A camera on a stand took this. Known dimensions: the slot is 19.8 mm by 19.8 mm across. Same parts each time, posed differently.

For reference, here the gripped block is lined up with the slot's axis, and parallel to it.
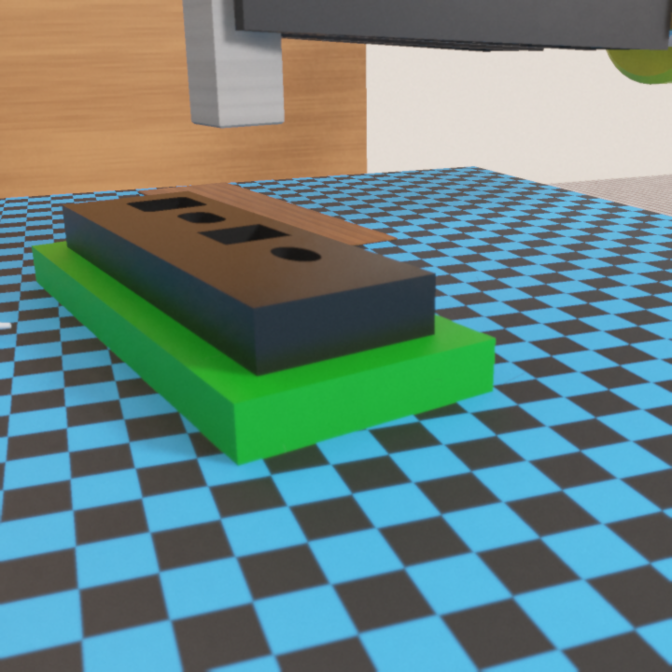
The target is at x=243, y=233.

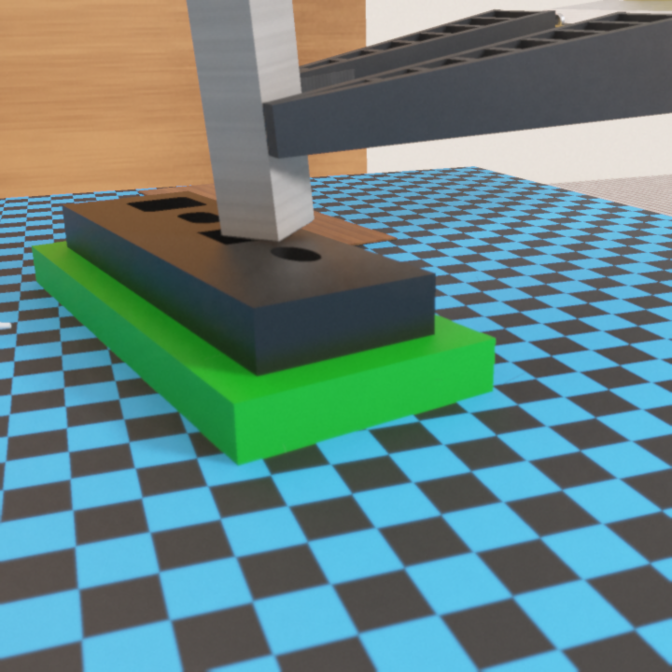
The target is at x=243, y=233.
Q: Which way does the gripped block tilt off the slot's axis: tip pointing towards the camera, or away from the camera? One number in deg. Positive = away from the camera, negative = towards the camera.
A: 6
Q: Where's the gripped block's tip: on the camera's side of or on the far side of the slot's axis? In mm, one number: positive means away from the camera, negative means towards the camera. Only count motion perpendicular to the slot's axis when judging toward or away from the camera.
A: -1.1
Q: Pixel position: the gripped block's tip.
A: x=268, y=229
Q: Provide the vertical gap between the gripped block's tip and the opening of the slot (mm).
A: 1.3 mm

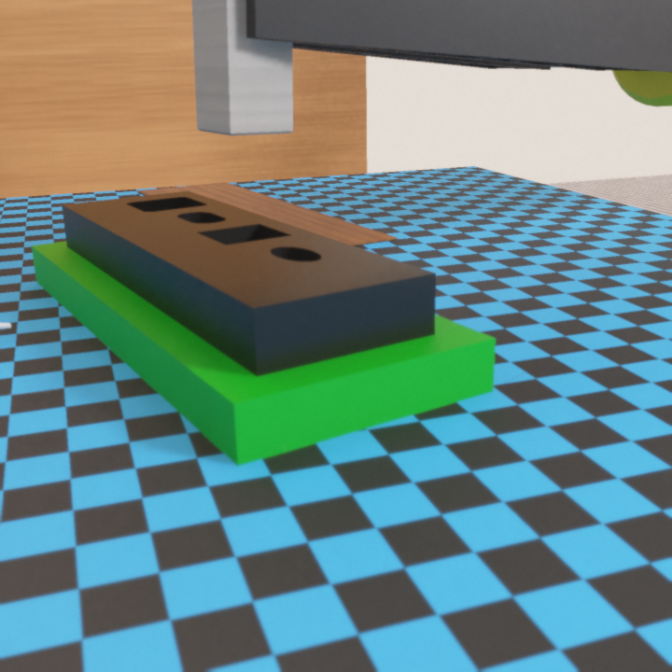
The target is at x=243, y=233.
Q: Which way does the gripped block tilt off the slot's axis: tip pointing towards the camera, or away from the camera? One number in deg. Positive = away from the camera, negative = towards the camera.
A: -1
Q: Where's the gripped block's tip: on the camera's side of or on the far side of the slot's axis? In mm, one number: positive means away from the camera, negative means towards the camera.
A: -2.4
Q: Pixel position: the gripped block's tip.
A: x=244, y=132
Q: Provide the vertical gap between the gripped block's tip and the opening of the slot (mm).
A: 27.5 mm

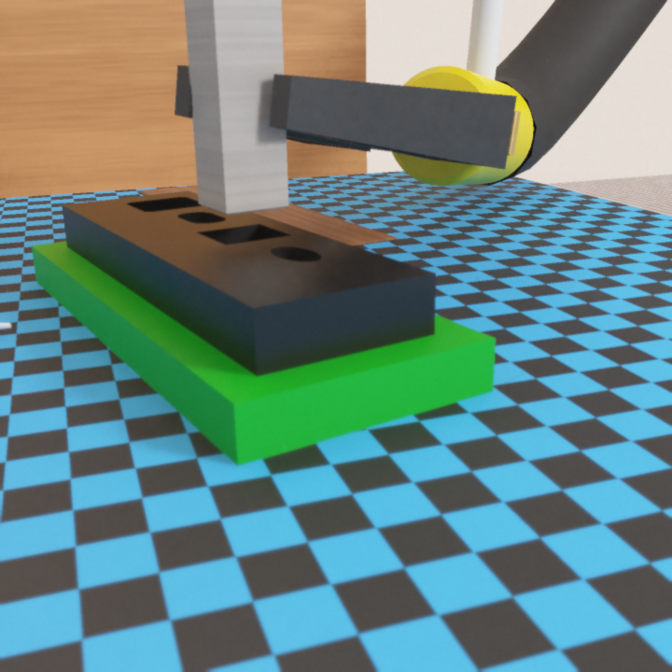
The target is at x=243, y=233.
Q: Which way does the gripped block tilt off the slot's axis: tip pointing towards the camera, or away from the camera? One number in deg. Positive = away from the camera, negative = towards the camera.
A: 0
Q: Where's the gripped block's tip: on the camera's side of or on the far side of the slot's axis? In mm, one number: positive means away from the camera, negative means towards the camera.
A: 0.6
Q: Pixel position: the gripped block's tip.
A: x=243, y=207
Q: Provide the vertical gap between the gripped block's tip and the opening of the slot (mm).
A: 7.3 mm

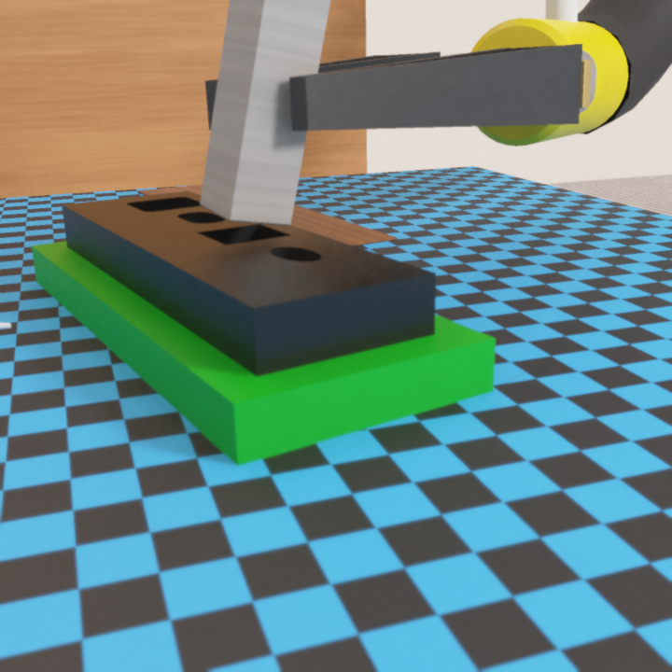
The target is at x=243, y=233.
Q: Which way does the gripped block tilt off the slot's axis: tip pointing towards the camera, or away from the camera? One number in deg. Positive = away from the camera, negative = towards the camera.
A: -1
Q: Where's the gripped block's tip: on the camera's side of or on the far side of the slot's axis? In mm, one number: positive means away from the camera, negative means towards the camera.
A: -1.7
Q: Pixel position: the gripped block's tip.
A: x=244, y=216
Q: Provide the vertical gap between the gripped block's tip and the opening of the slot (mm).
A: 5.2 mm

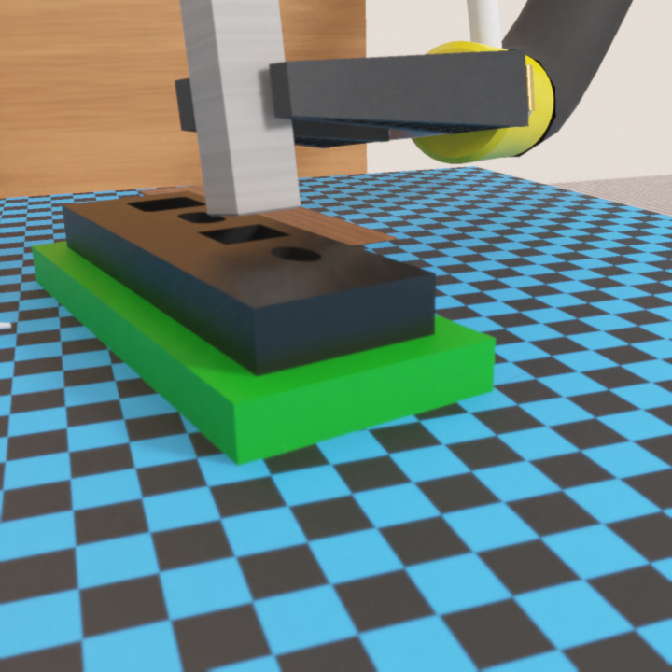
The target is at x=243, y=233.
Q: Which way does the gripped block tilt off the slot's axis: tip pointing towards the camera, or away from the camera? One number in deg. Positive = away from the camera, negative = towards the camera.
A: -7
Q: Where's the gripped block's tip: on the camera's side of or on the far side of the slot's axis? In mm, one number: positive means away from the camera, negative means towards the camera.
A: -6.8
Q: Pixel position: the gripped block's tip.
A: x=253, y=212
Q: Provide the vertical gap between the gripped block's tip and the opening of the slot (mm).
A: 7.2 mm

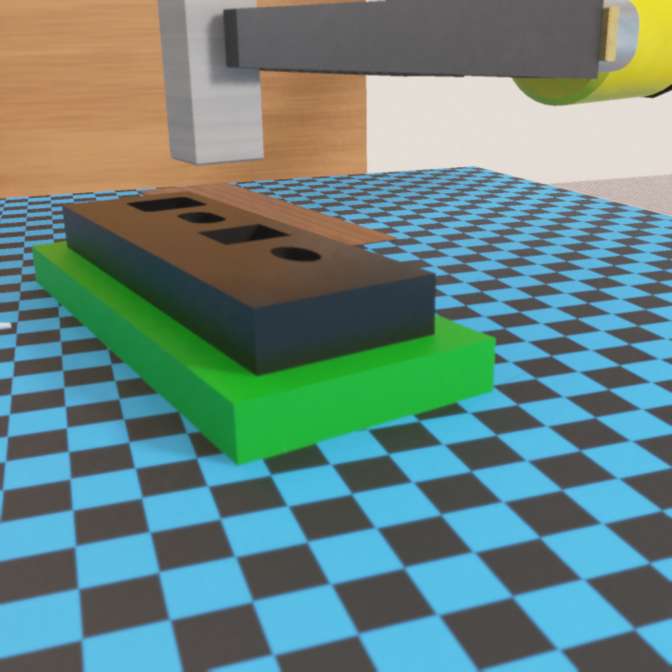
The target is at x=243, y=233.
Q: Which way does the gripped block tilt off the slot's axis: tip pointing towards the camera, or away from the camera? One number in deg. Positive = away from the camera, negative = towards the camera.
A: 0
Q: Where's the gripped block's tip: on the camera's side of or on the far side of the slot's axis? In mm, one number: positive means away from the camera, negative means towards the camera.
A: -5.4
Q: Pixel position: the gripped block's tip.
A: x=216, y=159
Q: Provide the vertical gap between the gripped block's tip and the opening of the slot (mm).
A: 21.0 mm

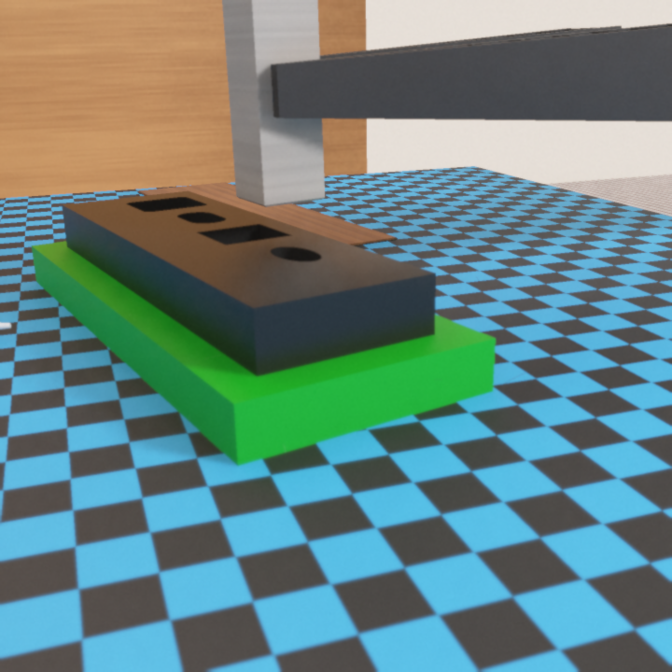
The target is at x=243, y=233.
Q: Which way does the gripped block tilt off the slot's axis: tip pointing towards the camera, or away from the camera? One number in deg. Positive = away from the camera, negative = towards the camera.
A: 0
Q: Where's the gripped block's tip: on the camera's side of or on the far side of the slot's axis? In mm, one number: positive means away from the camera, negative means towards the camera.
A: 4.4
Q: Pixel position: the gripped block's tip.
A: x=280, y=198
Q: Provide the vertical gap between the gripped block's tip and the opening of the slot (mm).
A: 8.5 mm
